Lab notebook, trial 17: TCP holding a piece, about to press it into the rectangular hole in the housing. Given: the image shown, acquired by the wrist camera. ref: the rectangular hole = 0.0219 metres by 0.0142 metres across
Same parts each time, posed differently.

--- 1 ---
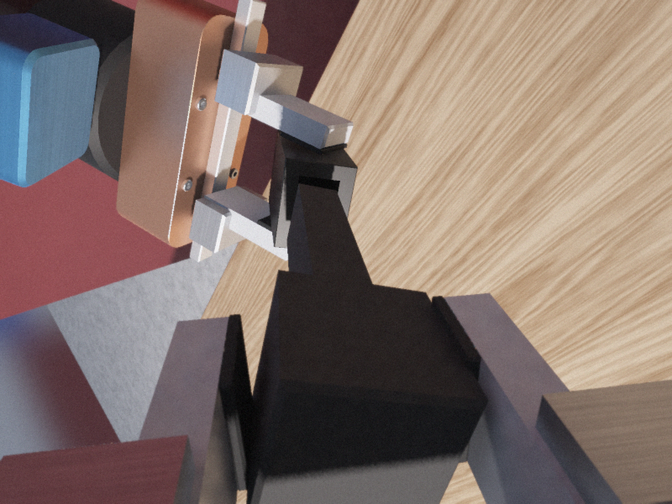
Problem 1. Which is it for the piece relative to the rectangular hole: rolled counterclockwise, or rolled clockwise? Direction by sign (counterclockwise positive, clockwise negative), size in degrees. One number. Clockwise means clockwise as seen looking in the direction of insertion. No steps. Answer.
-3
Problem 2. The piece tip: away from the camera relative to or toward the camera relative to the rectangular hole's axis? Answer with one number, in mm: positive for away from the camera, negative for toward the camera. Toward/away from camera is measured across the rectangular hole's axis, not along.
-0.7
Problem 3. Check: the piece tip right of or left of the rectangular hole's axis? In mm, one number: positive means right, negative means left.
-2.0
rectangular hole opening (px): (314, 208)
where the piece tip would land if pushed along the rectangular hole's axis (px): (308, 208)
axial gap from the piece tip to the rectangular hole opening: 6.2 mm

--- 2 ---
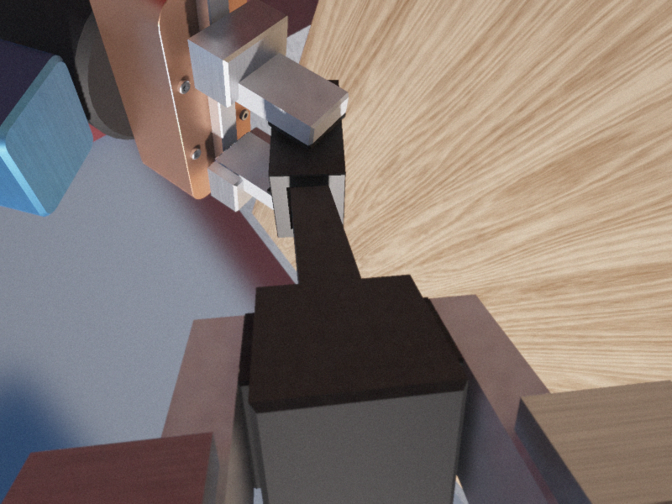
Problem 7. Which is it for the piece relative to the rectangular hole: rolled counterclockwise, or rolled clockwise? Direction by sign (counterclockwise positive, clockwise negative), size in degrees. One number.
0
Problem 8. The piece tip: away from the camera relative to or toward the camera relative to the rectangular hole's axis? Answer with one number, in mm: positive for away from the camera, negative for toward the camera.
-3.3
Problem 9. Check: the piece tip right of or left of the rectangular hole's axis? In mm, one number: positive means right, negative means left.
0.6
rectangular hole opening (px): (309, 208)
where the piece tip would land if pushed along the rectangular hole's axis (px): (310, 202)
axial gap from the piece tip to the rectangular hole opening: 5.6 mm

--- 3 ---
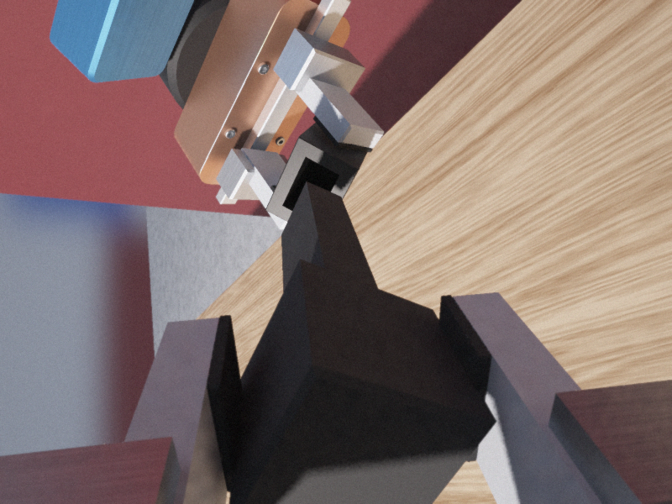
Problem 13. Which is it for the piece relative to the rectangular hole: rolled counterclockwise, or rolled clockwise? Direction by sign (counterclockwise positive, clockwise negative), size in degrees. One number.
0
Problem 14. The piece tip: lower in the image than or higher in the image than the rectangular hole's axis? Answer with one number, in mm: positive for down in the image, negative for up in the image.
1.3
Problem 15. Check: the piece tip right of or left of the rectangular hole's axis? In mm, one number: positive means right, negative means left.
5.0
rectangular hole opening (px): (310, 190)
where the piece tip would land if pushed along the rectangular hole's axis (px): (323, 194)
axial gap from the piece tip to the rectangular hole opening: 21.4 mm

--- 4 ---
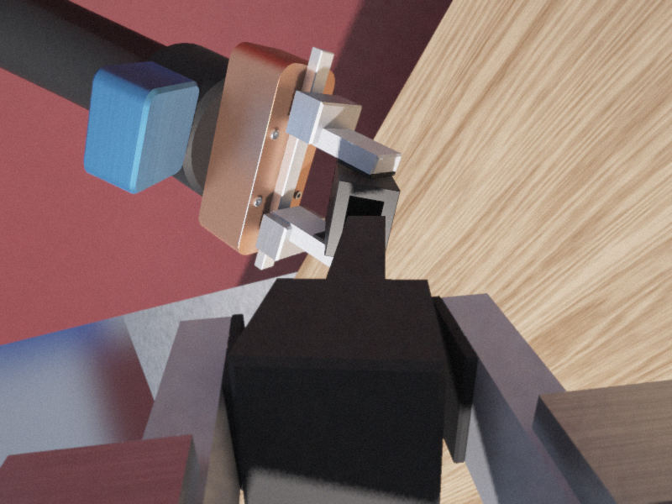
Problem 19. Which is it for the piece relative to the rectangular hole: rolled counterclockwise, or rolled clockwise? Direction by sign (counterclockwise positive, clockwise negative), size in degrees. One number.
12
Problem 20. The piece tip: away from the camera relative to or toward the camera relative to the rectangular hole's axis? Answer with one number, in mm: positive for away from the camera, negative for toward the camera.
-2.3
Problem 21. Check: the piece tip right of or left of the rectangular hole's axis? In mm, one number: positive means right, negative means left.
0.5
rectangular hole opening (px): (361, 224)
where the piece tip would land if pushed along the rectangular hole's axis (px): (361, 218)
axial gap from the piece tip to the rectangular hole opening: 29.0 mm

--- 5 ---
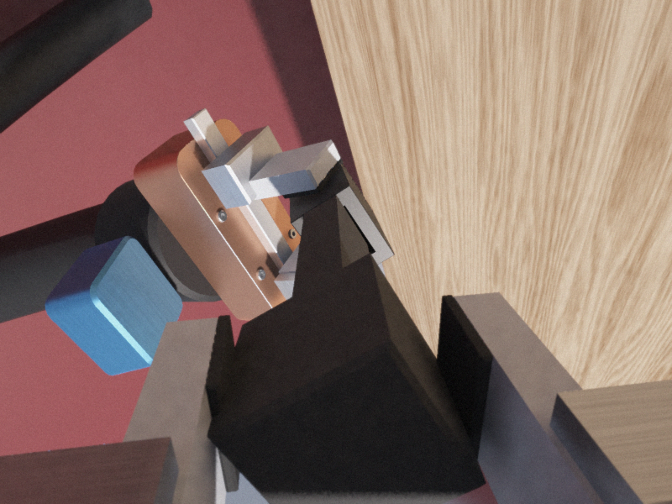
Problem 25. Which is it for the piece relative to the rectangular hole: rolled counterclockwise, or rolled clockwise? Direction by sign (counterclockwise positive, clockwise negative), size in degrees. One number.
-1
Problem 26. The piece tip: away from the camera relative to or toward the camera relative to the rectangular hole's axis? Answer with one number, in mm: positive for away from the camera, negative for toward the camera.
-7.9
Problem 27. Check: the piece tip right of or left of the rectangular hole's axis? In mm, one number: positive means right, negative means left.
-1.8
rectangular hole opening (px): (344, 239)
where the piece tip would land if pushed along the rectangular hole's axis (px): (333, 221)
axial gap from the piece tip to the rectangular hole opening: 7.3 mm

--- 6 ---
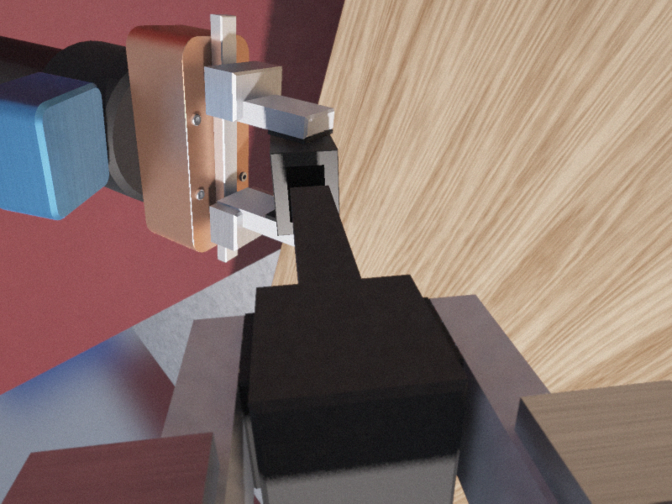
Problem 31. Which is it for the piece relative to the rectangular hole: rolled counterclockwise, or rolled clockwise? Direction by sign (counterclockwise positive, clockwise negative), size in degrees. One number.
0
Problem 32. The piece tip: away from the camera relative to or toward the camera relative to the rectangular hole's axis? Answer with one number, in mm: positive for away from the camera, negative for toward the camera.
0.0
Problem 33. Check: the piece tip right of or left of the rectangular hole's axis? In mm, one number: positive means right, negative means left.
0.0
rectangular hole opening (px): (306, 194)
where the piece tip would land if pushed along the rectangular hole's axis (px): (306, 194)
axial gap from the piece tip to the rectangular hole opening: 21.7 mm

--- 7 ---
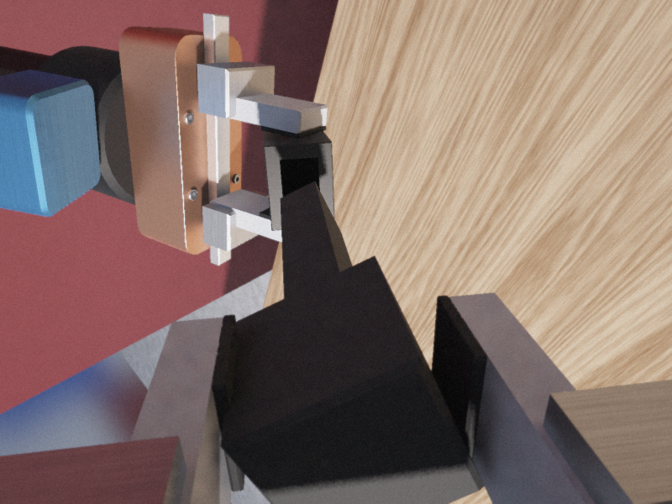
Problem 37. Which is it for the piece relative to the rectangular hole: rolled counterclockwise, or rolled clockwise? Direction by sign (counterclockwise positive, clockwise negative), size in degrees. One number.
24
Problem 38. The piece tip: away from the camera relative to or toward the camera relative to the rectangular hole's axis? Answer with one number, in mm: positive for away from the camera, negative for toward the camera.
4.0
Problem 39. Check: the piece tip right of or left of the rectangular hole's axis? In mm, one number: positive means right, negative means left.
0.9
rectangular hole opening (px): (300, 187)
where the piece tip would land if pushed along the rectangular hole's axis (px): (306, 197)
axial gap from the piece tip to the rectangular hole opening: 21.9 mm

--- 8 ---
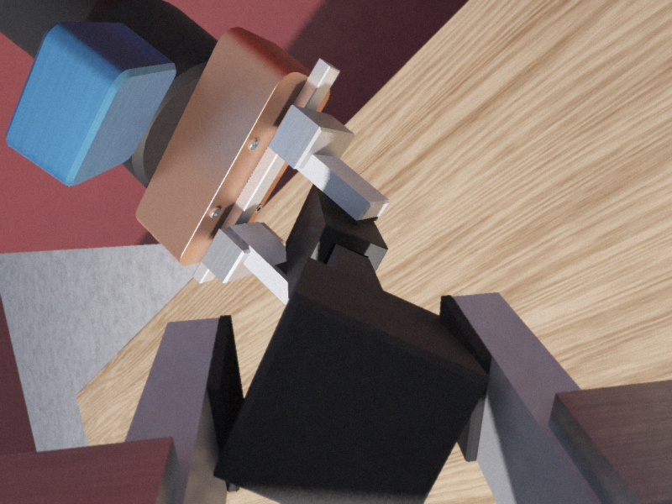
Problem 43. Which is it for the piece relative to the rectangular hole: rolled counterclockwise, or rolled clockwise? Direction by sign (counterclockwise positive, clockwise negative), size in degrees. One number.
0
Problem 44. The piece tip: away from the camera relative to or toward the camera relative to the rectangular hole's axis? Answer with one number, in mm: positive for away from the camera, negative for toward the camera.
-1.7
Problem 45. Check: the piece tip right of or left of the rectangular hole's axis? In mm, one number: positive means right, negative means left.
0.7
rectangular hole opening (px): (337, 275)
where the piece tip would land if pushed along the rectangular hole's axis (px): (338, 270)
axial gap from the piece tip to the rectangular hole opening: 5.0 mm
